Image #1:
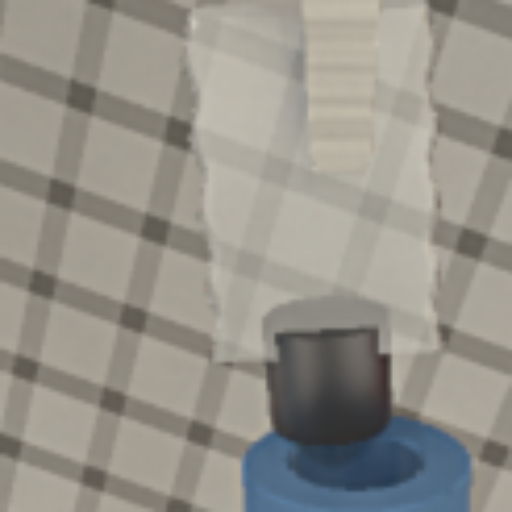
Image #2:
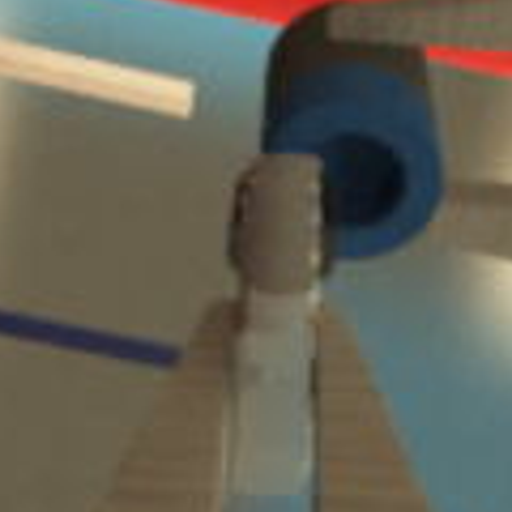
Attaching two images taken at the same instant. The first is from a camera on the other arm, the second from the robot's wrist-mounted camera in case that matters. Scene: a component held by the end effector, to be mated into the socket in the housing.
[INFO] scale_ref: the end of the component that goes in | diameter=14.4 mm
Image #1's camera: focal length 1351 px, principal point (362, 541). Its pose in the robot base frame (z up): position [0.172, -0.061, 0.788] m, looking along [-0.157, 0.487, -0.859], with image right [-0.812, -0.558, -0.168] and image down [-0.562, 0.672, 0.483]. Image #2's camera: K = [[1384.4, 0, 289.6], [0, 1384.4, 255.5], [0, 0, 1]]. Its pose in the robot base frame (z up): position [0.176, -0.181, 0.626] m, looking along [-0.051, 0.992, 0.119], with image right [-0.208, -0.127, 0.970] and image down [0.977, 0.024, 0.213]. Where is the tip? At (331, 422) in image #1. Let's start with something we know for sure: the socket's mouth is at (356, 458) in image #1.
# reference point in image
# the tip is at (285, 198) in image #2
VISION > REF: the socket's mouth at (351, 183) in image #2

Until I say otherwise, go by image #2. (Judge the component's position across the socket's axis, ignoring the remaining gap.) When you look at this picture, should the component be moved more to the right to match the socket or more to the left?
right
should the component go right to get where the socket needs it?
yes
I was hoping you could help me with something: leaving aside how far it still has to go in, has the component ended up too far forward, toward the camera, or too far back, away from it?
back
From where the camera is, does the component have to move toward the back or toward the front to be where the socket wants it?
front
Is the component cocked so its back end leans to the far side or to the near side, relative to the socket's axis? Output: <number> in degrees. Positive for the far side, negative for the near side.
2
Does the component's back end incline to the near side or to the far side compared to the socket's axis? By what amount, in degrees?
2 degrees to the far side
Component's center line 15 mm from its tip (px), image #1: (324, 298)
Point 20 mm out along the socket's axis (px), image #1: (356, 284)
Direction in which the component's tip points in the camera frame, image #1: [0.04, 0.88, 0.48]
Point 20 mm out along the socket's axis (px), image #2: (354, 261)
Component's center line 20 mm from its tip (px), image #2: (279, 283)
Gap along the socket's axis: 0 mm
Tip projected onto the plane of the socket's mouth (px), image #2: (285, 197)
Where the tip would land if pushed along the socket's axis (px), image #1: (331, 425)
